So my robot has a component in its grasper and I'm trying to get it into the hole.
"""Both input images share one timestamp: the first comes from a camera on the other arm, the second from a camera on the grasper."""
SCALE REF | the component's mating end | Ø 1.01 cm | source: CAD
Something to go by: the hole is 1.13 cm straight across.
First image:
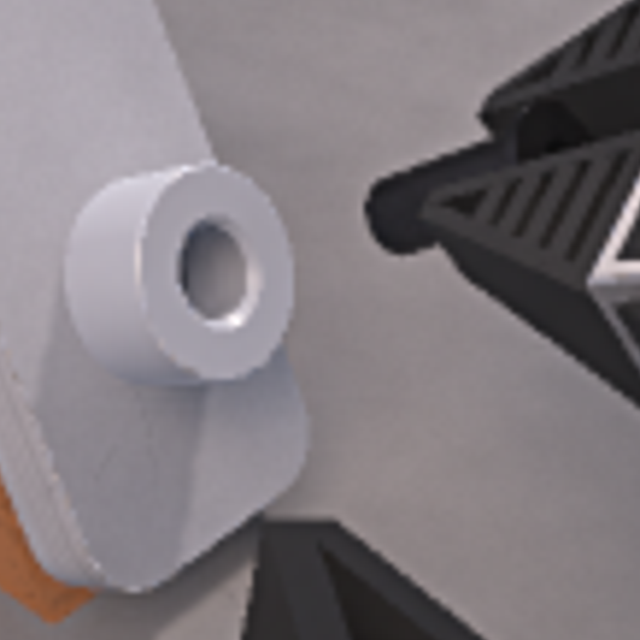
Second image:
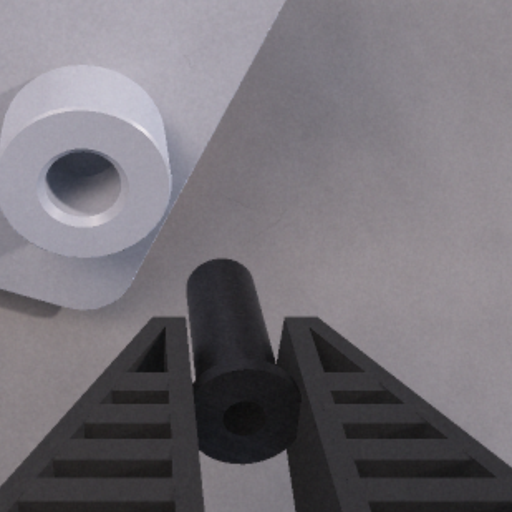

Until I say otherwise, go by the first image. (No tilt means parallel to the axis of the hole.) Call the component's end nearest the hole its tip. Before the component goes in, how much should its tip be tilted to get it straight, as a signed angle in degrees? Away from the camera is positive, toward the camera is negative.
-9°

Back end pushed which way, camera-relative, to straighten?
Away from the camera.

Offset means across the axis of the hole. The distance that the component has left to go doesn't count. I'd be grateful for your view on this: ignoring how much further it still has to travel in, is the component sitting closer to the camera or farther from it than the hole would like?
farther

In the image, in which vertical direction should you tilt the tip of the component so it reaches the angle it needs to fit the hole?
Up

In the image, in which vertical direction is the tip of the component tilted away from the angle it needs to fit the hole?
Down

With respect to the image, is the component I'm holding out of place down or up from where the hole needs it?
up

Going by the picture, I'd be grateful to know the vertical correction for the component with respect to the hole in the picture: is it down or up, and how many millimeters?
Down, 3.9 mm

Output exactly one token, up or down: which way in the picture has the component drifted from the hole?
up
